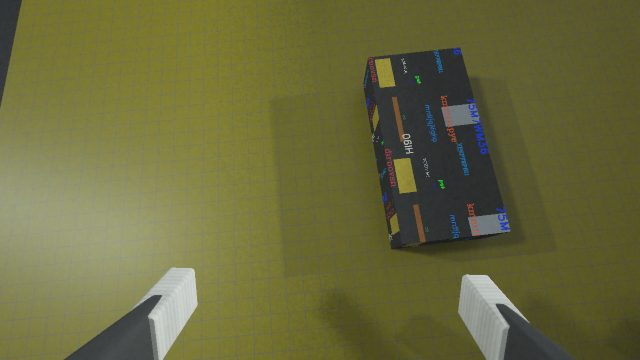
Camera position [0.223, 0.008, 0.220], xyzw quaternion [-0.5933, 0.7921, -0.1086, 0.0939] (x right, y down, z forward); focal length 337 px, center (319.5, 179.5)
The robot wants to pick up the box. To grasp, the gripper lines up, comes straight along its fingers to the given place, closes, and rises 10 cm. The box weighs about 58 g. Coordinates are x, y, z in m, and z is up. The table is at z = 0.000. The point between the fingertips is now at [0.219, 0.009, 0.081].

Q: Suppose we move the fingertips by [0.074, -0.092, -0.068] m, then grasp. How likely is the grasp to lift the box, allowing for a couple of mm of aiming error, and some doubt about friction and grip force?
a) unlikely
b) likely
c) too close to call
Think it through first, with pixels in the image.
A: Open fingertips: [350, 133] and [507, 135]
Their height above the table: 0.013 m
Way in: clear.
The fingers overlap it by 0.026 m from their tips.
Width at the pads: 0.063 m
Once gripped, the pads press on it about 5° from head-on.
Weight: about 58 g
Center of mass: [426, 147]
The pads can hold that.
Answer: b

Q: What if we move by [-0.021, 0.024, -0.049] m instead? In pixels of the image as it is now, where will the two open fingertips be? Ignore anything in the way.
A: [194, 340] and [395, 346]
